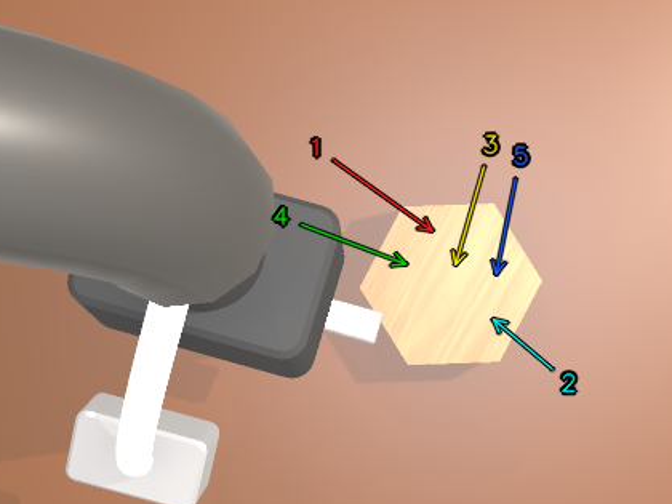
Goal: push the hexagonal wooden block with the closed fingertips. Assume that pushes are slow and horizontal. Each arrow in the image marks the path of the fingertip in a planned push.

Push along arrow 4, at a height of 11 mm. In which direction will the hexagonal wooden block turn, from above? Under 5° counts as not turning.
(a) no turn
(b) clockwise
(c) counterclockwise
a

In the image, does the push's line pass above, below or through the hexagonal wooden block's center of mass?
Through it

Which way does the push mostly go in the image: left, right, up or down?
right

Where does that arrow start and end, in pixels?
From (301, 224) to (405, 263)
